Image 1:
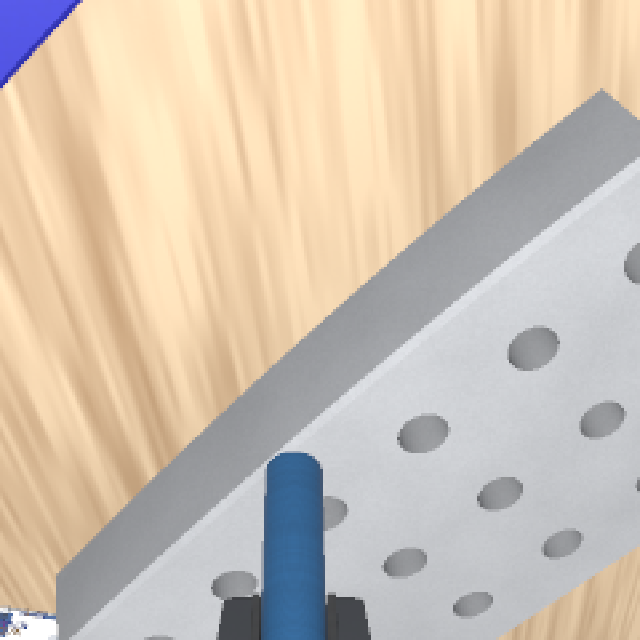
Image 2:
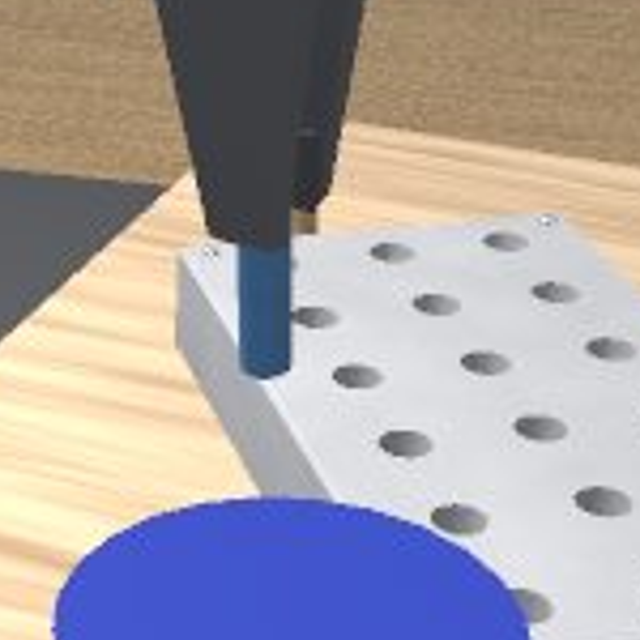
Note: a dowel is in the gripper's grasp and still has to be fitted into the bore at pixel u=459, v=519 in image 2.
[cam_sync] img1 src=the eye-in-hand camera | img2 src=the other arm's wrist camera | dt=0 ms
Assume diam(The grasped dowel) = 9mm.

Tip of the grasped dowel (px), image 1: (293, 472)
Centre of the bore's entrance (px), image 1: (234, 585)
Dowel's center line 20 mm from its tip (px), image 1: (293, 569)
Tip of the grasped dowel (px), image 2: (266, 363)
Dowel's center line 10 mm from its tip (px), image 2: (265, 313)
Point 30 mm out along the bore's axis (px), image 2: (484, 350)
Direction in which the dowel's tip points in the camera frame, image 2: [0.09, 0.69, 0.72]
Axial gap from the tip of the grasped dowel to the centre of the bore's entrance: 12 mm
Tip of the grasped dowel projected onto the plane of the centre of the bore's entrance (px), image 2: (262, 425)
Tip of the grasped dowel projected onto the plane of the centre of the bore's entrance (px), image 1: (281, 422)

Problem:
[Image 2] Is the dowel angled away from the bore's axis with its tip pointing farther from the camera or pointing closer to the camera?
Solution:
Farther

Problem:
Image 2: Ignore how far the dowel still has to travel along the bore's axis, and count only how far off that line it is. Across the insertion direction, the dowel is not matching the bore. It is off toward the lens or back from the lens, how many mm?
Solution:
Back from the lens, 25 mm.

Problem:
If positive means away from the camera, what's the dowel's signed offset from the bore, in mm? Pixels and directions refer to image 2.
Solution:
+25 mm

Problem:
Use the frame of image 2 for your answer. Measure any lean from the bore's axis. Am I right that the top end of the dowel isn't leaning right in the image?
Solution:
Yes

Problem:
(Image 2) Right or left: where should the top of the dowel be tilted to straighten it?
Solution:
right

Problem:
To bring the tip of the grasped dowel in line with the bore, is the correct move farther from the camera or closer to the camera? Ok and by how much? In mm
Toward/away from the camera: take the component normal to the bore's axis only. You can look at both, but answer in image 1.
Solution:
40 mm farther

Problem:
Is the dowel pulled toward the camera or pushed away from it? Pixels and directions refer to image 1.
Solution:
pulled

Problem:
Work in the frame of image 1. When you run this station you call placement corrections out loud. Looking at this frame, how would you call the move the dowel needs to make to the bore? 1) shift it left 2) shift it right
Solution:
1

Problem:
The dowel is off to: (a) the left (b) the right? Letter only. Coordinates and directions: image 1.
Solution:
b
